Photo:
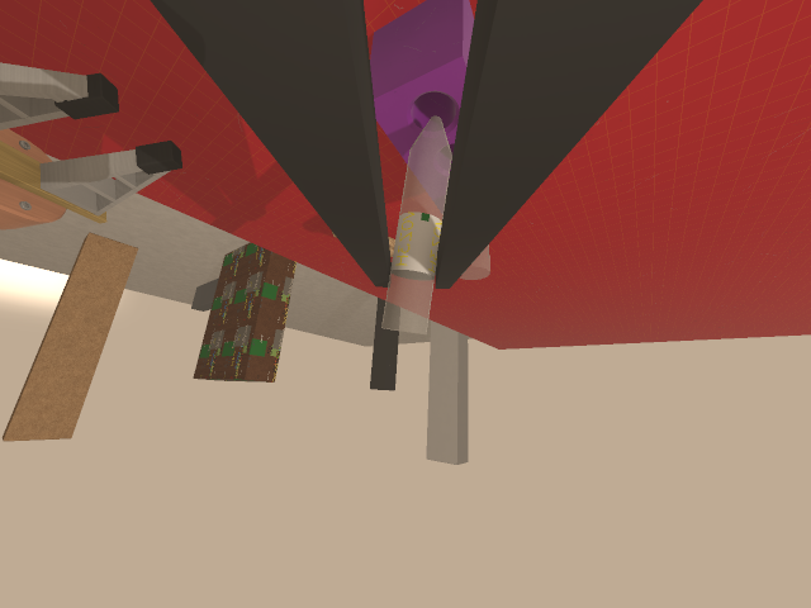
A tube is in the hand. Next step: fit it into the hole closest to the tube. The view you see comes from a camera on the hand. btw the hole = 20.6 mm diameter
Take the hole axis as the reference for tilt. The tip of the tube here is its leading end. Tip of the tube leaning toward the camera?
Yes

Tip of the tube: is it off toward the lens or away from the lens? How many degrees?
Toward the lens, 11°

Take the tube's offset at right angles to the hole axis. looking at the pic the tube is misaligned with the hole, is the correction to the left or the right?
to the left

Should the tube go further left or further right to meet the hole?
left

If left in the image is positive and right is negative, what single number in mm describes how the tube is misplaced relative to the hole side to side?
-1 mm

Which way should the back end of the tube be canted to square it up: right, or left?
It should be canted right.

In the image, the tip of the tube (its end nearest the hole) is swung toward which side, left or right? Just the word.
right
